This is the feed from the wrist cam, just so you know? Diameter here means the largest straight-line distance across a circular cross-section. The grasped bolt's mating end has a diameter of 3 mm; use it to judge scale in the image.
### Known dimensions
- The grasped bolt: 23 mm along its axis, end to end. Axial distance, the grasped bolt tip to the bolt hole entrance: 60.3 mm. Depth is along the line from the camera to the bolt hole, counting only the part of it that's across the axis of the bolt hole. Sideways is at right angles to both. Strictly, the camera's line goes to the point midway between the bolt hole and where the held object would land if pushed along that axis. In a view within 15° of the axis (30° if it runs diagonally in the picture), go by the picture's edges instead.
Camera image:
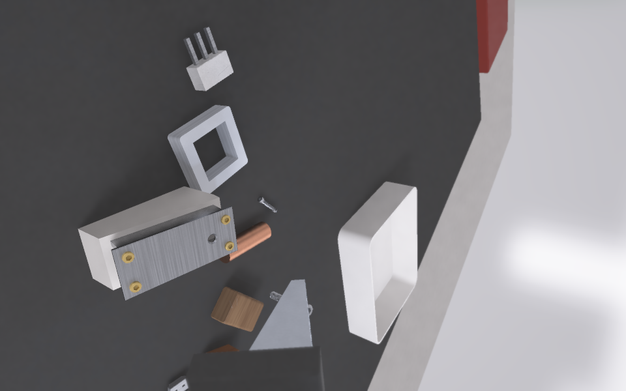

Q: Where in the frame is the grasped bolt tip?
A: [272, 294]
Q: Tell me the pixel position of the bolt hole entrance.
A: [212, 238]
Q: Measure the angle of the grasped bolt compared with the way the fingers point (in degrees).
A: 45
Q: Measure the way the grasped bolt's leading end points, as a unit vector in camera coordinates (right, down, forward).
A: [-0.66, -0.08, 0.75]
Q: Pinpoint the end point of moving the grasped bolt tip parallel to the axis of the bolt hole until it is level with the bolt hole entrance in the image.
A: [200, 245]
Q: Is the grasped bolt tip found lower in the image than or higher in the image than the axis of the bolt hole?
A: Lower
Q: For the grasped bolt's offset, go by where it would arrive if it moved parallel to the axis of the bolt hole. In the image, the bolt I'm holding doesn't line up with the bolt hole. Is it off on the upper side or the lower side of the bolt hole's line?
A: lower
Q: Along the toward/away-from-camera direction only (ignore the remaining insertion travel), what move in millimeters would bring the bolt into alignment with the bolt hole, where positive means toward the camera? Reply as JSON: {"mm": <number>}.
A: {"mm": -3.8}
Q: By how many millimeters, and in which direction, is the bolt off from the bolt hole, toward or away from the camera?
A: 3.8 mm toward the camera
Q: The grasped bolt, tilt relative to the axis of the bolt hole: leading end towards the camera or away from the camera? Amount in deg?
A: Unclear from this view: somewhere between 15° towards and 18° away. I'd look again from closer, or from another side.
